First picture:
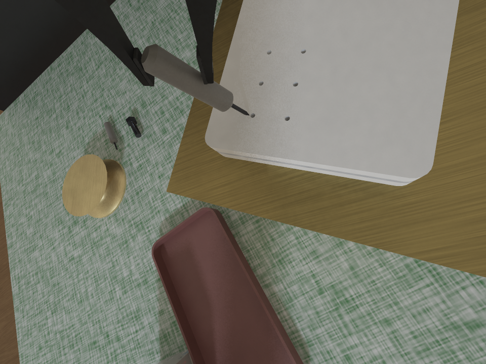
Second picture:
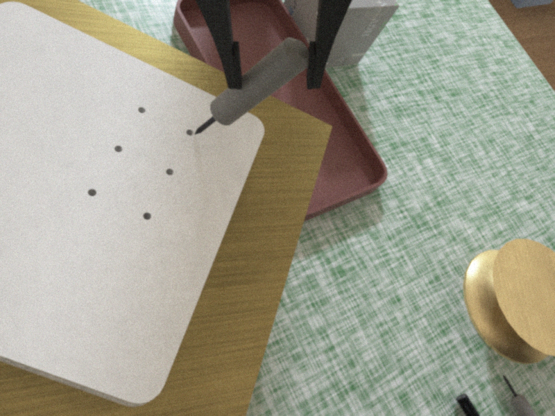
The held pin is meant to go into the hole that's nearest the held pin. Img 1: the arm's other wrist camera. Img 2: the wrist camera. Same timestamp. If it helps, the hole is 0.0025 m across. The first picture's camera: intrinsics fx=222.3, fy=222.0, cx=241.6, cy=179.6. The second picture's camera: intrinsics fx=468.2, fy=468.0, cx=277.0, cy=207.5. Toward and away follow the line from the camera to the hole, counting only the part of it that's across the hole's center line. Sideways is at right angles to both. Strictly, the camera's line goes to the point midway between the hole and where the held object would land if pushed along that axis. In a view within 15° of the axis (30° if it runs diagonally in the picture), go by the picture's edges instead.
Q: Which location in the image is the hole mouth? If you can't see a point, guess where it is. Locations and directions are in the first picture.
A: [252, 115]
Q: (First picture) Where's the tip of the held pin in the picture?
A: [249, 115]
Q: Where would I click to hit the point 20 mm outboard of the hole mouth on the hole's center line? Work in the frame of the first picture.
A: [238, 94]
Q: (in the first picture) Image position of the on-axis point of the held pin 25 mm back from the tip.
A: [212, 94]
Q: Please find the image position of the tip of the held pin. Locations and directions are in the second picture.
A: [194, 134]
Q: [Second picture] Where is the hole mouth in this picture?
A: [189, 132]
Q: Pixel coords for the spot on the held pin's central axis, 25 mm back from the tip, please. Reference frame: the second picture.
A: [236, 101]
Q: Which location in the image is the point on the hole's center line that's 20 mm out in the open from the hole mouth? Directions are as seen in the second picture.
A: [201, 98]
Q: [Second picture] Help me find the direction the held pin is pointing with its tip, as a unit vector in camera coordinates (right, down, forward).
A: [-0.66, 0.32, 0.68]
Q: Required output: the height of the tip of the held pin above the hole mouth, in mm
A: 0.2
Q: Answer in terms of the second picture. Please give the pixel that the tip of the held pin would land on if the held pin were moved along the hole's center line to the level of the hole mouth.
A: [194, 134]
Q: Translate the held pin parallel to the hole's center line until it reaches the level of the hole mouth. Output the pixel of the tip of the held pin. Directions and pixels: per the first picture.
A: [249, 115]
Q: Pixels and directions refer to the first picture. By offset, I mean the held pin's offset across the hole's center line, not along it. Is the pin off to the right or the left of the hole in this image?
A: The left
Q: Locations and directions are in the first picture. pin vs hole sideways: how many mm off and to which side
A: 1.4 mm, left
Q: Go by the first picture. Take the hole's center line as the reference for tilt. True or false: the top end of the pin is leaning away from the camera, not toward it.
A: True
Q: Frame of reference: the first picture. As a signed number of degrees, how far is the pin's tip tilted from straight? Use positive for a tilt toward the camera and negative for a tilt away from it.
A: +11°
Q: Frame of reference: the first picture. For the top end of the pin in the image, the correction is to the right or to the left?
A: right
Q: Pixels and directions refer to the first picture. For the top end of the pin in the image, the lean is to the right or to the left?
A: left
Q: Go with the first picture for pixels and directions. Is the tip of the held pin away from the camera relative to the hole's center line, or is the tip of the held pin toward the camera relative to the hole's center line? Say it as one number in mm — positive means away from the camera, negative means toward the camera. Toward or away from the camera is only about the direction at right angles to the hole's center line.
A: +1.2
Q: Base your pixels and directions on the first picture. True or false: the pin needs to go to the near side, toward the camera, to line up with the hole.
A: True
